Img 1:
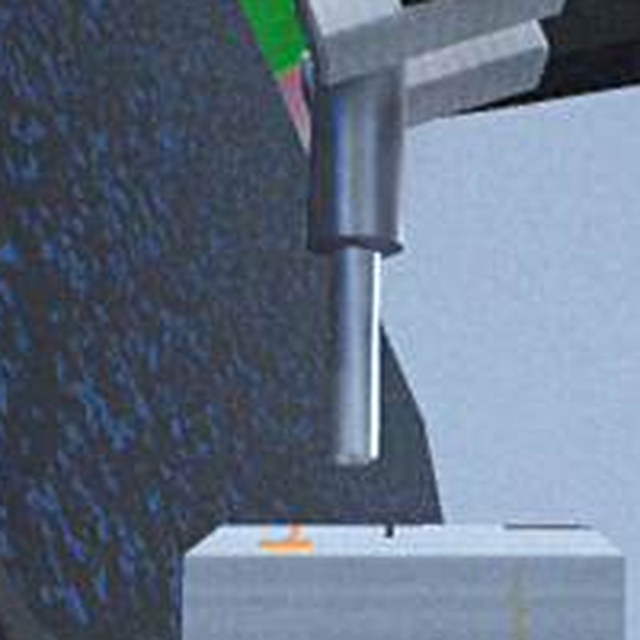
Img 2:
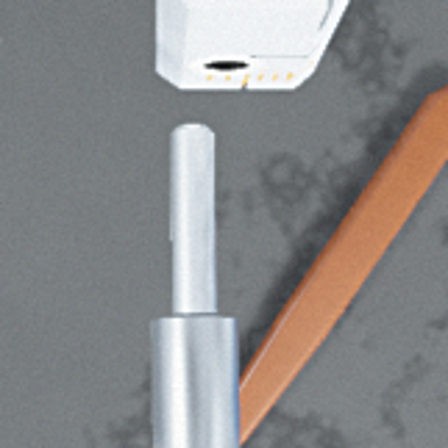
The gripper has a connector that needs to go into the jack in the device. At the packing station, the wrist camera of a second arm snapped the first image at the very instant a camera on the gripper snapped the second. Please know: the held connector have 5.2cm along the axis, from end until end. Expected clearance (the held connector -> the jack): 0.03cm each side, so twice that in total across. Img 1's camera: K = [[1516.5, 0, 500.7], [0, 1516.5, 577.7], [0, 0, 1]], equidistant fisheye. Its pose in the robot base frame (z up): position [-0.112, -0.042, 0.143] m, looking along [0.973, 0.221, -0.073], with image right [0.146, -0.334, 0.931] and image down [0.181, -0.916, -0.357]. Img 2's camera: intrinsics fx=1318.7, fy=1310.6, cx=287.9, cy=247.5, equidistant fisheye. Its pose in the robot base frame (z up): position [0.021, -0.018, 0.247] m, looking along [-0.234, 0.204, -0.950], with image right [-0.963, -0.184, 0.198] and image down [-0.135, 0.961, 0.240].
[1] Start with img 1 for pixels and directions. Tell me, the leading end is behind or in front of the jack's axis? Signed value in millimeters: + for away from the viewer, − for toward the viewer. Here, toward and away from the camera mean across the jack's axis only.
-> 3.2
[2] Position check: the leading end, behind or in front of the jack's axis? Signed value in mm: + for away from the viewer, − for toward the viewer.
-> 3.2
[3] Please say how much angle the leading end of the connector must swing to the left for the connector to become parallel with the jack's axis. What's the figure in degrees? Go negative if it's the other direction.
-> 0
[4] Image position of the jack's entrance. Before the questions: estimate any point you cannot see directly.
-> (353, 534)
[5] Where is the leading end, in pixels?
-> (351, 464)
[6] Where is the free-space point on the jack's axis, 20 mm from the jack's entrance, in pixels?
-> (356, 284)
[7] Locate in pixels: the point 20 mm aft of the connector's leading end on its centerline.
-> (355, 224)
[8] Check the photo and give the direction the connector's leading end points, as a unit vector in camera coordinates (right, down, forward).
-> [0.00, 1.00, -0.06]
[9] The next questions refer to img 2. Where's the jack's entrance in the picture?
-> (226, 65)
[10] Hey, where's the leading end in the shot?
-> (192, 127)
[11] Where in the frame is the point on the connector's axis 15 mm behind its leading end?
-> (194, 287)
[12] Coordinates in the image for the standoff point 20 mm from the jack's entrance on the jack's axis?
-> (229, 276)
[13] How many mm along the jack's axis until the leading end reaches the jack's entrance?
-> 5.9 mm
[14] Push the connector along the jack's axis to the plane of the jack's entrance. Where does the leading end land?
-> (191, 66)
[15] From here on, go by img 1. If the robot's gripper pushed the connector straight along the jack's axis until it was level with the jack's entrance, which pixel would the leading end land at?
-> (351, 537)
